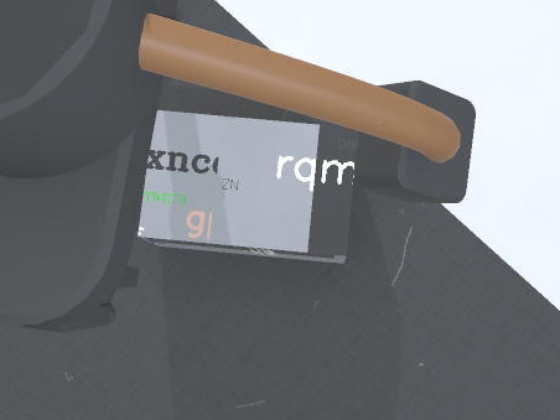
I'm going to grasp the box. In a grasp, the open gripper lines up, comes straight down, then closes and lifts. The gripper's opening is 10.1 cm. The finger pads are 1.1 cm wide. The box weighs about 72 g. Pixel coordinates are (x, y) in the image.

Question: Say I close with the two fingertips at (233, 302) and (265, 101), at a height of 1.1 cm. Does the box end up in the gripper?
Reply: Yes
